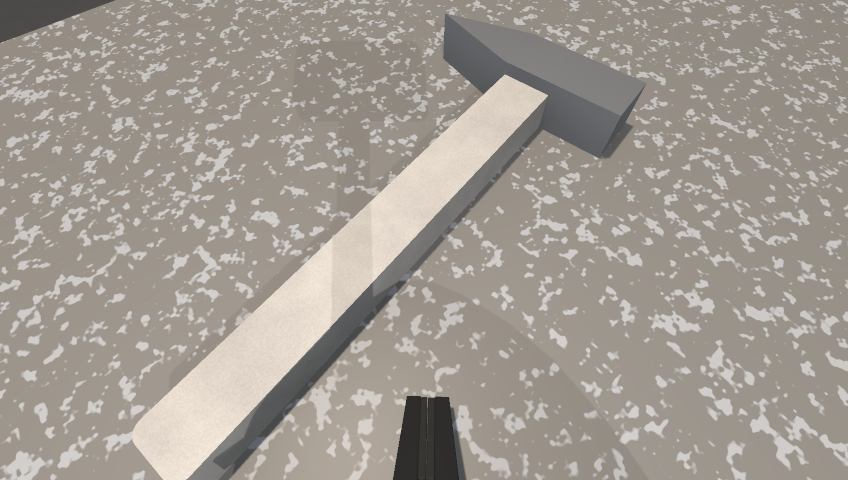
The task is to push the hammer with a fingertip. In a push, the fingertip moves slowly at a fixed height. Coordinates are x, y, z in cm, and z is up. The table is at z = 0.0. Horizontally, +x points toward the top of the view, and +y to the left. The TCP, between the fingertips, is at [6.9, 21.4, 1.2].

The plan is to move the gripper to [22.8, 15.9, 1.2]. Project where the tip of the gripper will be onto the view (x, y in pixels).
[524, 111]

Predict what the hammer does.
It slides, and turns clockwise by about 20° (seen from above).
